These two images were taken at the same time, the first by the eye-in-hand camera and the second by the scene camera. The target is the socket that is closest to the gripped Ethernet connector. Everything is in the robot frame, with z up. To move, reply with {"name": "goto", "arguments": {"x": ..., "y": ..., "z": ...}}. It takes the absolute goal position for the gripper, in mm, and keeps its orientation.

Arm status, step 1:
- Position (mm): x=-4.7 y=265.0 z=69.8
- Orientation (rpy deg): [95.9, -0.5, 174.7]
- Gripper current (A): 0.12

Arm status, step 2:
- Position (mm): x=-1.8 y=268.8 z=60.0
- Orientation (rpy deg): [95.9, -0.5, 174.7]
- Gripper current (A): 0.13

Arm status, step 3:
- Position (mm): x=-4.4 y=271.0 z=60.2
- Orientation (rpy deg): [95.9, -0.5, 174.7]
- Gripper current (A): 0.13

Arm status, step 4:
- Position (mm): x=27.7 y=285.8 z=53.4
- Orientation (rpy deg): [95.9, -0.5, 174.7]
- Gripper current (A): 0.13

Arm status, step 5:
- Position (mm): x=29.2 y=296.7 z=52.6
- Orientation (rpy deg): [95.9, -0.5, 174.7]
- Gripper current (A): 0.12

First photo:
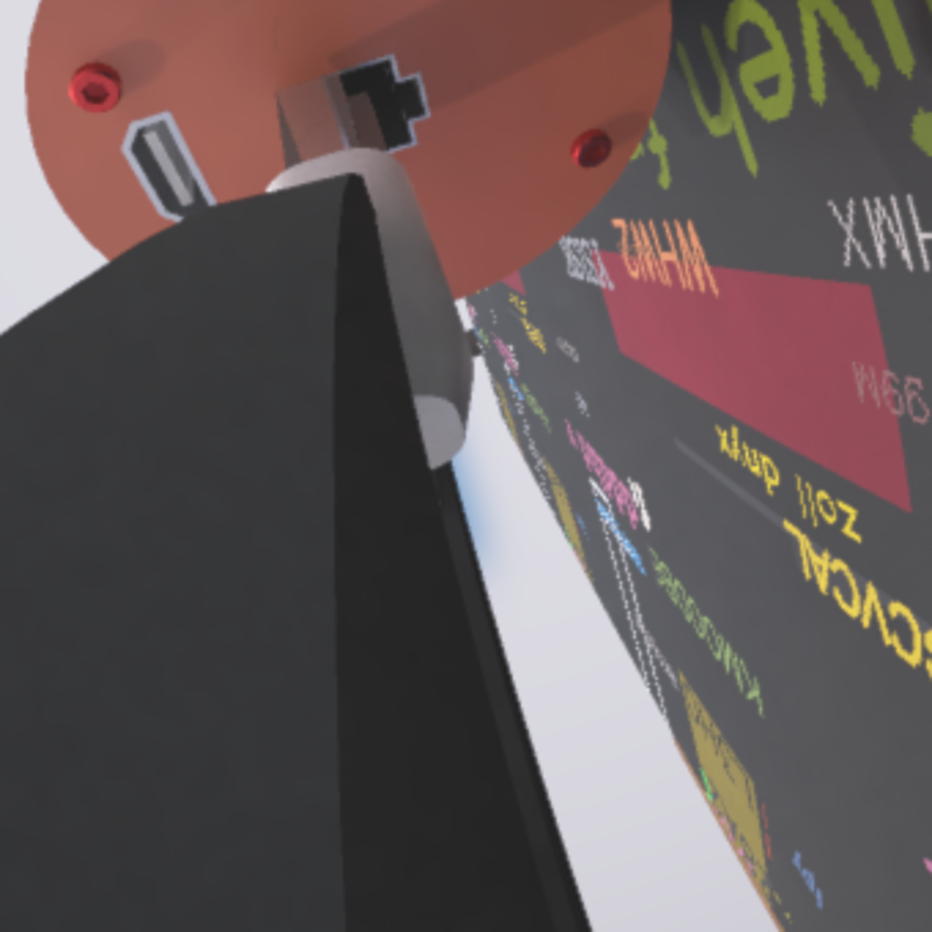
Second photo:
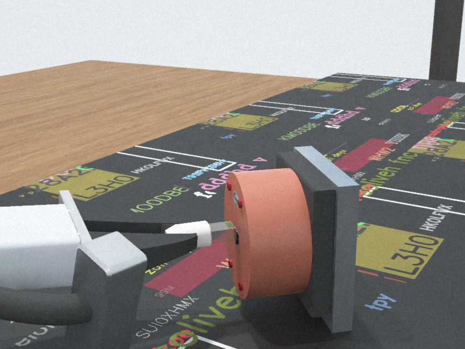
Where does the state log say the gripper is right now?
x=29.2 y=296.7 z=52.6
